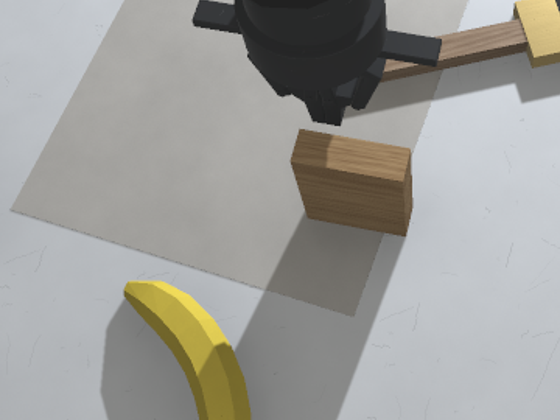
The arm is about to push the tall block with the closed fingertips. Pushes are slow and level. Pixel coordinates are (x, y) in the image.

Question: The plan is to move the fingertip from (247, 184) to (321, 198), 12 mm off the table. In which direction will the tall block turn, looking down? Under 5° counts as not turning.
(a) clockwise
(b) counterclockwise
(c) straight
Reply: c

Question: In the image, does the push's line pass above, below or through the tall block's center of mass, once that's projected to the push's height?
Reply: Through it

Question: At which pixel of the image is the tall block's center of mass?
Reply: (355, 185)

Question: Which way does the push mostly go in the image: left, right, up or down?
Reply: right
